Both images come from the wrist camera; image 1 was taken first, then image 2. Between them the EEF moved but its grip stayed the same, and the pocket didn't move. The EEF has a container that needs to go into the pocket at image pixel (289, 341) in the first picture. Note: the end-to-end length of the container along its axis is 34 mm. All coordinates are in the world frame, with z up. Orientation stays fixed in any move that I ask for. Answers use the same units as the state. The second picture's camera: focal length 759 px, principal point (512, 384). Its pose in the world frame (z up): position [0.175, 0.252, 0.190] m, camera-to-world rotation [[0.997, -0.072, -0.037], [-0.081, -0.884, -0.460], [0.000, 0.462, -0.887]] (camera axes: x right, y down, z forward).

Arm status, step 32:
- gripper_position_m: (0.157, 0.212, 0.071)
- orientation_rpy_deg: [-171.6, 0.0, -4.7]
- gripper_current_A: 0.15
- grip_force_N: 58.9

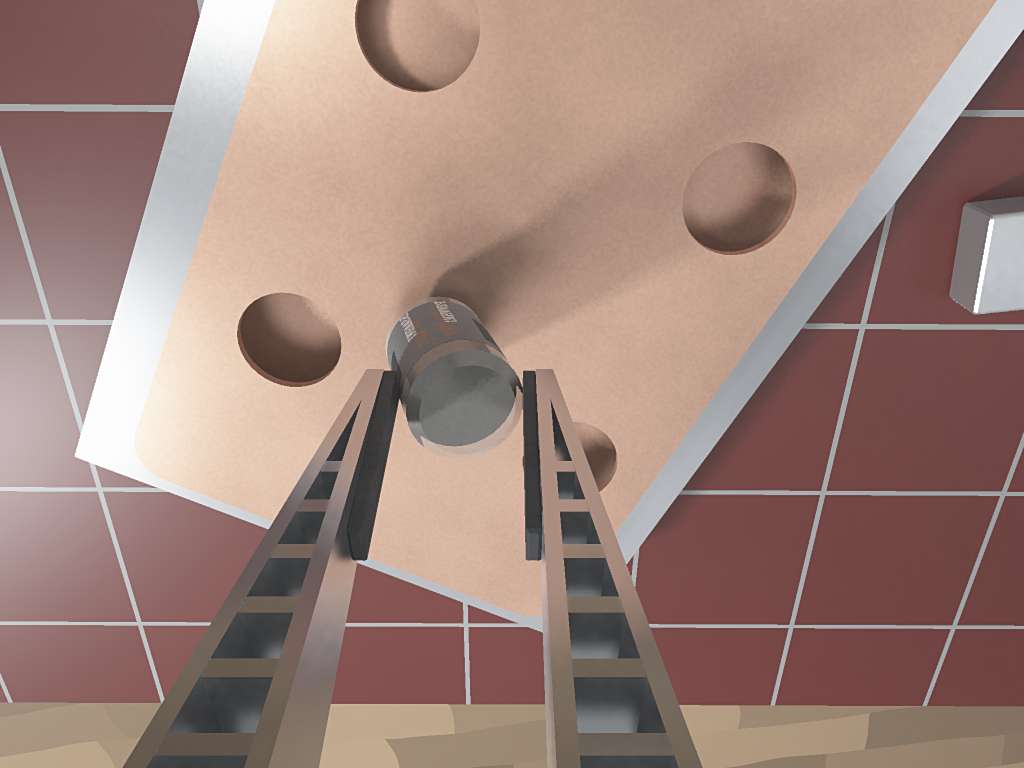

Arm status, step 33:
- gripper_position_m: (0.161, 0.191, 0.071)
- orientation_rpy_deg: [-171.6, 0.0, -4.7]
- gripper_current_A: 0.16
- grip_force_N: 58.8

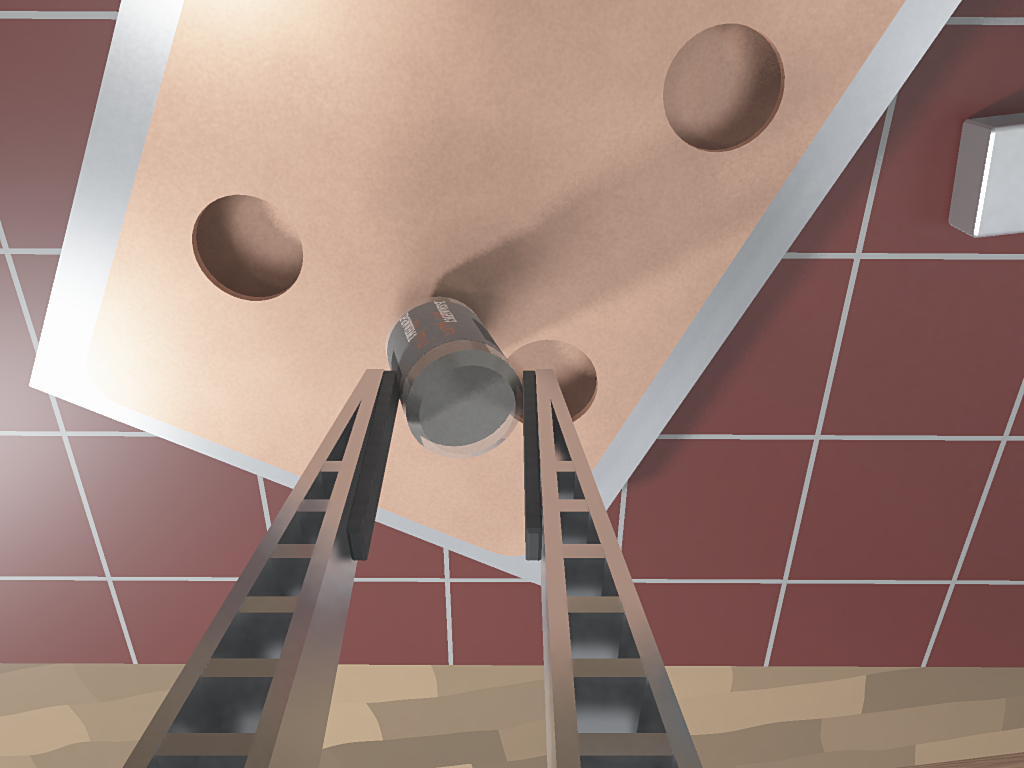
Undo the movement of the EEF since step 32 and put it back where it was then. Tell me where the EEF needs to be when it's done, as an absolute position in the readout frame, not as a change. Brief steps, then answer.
Now at (0.161, 0.191, 0.071)
Move by (-0.004, 0.021, 0.000)
x: 0.161 - 0.004 = 0.157
y: 0.191 + 0.021 = 0.212
z: 0.071 + 0.000 = 0.071
So: (0.157, 0.212, 0.071)
